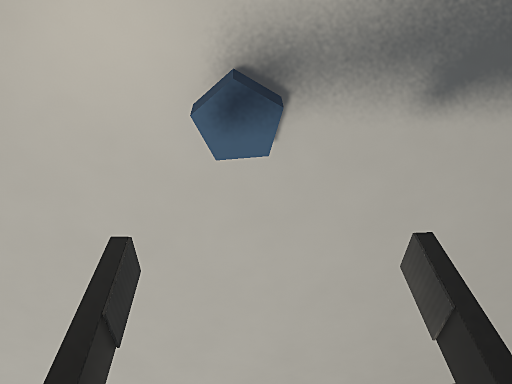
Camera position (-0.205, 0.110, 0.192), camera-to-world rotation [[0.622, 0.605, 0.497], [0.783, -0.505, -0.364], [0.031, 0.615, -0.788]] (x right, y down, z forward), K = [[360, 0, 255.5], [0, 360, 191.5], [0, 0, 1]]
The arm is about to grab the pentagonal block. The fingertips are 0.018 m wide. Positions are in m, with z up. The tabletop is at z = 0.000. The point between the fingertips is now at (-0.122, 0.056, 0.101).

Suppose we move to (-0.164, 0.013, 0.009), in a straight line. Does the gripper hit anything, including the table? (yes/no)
yes

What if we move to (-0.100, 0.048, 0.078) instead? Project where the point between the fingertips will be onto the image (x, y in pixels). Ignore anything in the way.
(283, 245)

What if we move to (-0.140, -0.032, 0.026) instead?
(127, 206)

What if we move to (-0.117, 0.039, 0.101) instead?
(246, 277)

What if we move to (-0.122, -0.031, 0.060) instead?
(139, 266)
